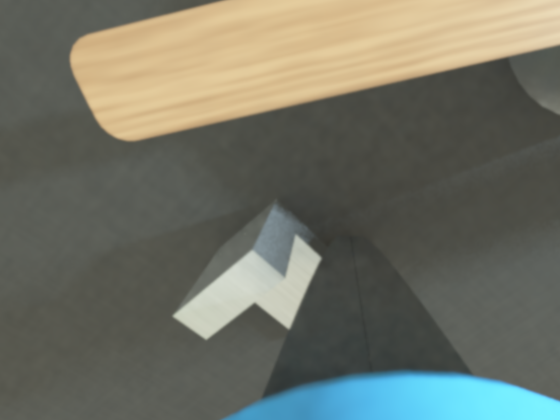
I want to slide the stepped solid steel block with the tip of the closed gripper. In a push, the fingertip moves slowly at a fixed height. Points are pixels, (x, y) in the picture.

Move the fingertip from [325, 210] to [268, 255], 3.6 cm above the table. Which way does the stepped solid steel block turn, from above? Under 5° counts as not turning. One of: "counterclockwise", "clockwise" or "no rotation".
counterclockwise
